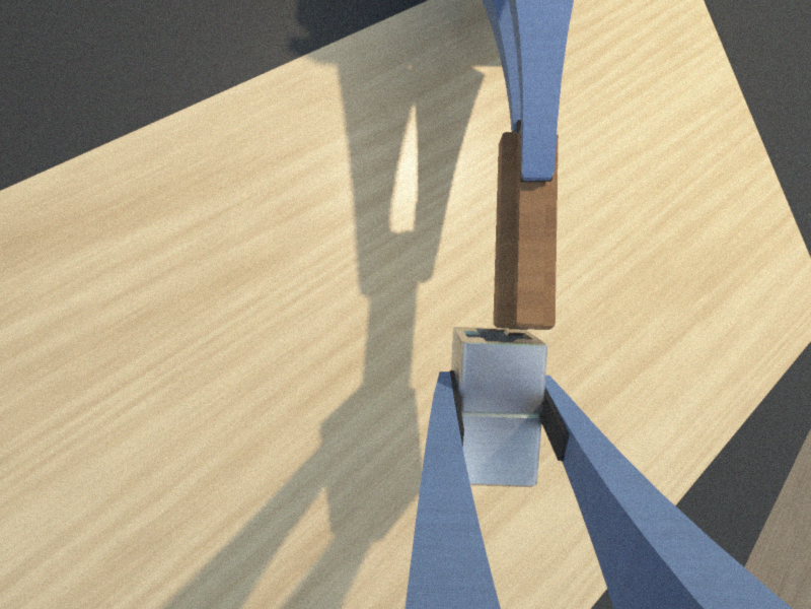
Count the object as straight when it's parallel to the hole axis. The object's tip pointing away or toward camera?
toward
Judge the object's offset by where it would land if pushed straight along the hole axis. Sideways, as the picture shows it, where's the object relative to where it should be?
Too far right
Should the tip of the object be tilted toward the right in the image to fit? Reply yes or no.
no
